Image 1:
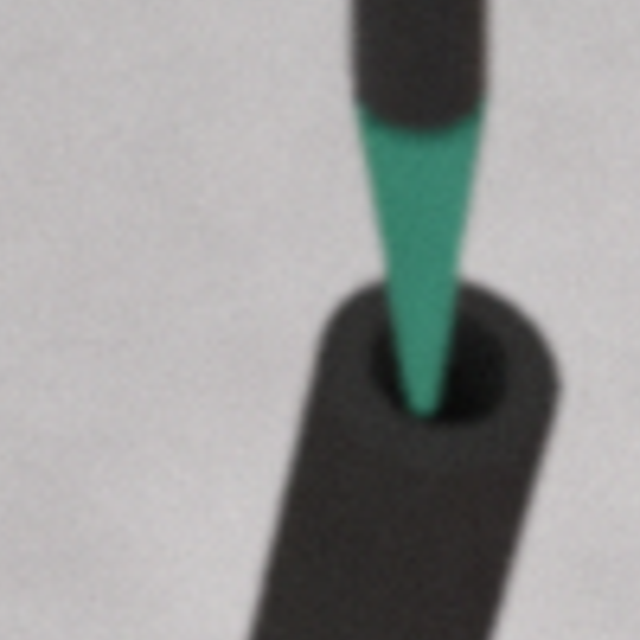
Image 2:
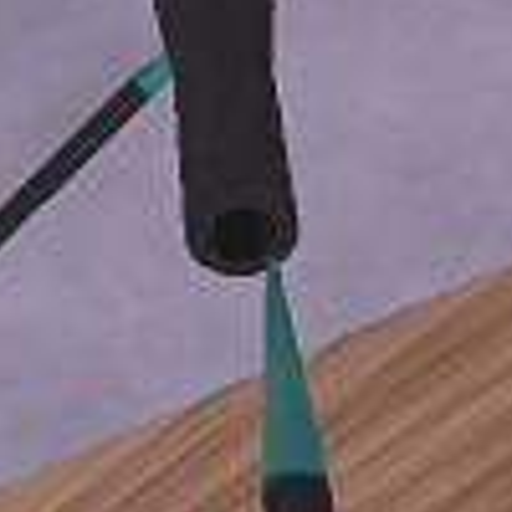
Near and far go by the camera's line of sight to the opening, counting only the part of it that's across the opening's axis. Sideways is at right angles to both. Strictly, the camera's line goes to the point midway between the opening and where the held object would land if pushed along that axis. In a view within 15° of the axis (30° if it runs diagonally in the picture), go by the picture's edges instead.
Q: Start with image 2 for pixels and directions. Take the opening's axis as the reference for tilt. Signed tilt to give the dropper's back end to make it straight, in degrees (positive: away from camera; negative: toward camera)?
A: -9°

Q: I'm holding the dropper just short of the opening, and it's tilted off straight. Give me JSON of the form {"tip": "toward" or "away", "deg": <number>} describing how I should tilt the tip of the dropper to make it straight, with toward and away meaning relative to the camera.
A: {"tip": "away", "deg": 9}

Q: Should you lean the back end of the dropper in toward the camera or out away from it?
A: toward

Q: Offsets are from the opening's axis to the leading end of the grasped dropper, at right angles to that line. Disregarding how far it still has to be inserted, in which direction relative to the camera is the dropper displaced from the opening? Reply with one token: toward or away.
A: away

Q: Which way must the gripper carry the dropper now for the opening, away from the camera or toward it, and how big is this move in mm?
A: Toward the camera, 2.2 mm.

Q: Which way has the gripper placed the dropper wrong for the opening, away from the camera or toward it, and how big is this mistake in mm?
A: Away from the camera, 2.2 mm.

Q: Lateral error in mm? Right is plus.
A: 2.4 mm
